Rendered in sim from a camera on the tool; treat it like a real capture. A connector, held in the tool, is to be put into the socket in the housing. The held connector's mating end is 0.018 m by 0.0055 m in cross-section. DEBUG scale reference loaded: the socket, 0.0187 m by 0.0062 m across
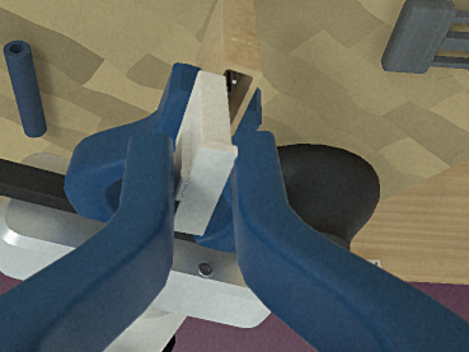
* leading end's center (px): [199, 109]
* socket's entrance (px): [224, 107]
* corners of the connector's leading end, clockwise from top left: [199, 69], [226, 75], [200, 146], [175, 140]
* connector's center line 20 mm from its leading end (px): [201, 176]
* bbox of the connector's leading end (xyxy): [175, 69, 226, 146]
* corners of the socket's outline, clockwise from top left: [226, 68], [254, 77], [222, 143], [197, 136]
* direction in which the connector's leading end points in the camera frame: [-0.01, -0.63, 0.78]
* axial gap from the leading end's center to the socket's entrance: 6.2 mm
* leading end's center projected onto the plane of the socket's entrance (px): [200, 93]

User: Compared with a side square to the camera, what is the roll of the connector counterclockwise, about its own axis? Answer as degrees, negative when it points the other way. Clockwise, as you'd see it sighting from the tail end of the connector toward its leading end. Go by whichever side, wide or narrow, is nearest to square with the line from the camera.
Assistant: -17

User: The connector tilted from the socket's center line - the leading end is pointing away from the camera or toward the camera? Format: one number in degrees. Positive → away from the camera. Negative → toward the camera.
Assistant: 0

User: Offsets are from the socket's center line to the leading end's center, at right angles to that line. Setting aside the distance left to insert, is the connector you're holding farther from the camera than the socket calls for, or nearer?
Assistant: Nearer

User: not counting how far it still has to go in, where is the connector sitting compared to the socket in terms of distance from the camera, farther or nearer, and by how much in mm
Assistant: nearer, 3.7 mm

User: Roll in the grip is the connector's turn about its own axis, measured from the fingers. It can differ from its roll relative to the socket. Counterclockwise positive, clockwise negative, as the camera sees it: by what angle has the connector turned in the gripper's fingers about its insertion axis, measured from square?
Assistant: -17°

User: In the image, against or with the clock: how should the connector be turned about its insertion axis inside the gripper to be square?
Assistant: against the clock

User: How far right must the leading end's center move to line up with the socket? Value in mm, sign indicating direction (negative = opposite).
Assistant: +5.1

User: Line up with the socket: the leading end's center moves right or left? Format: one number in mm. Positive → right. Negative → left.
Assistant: +5.1

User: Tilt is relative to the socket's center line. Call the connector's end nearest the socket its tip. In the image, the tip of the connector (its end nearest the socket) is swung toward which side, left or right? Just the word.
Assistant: left

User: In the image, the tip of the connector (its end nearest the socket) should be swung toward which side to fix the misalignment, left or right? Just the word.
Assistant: right

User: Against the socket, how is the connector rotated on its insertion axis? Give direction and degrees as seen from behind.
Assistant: Anticlockwise 3°

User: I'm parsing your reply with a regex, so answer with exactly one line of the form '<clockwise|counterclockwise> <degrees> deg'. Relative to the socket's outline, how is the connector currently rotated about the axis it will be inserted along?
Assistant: counterclockwise 3 deg
